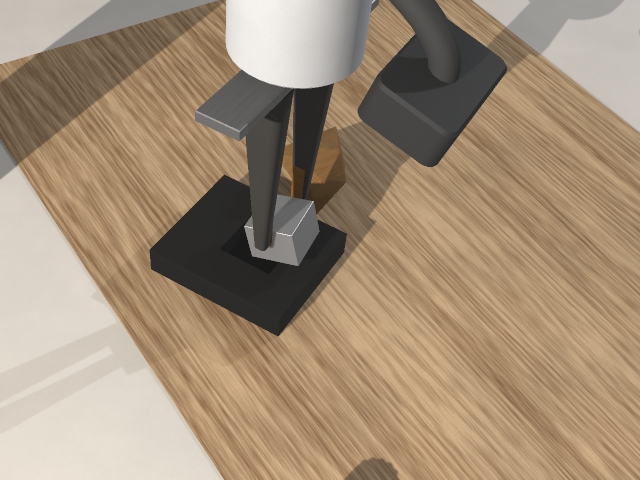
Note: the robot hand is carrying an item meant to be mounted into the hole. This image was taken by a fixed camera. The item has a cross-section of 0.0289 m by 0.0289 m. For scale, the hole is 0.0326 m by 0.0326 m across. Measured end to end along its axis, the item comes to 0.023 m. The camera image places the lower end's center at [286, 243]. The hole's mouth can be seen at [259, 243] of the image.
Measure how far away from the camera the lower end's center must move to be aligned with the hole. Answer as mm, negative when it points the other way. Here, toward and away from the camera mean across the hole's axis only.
2.5
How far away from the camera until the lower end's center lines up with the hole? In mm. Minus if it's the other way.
2.5
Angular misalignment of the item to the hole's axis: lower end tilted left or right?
right
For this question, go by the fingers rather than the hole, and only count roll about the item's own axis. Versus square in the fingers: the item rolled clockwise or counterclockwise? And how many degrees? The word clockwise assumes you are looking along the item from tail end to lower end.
counterclockwise, 6°
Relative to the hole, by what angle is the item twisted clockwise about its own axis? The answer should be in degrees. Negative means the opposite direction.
-6
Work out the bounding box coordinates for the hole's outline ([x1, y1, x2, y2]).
[219, 214, 299, 274]
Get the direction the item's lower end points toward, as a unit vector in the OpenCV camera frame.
[0.13, 0.72, 0.68]
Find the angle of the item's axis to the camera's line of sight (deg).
47°
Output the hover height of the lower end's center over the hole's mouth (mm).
4.2 mm
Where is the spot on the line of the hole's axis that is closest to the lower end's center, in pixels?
[260, 238]
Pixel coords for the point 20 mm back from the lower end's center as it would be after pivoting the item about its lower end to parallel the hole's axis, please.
[288, 219]
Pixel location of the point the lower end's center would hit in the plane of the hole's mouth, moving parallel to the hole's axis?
[285, 248]
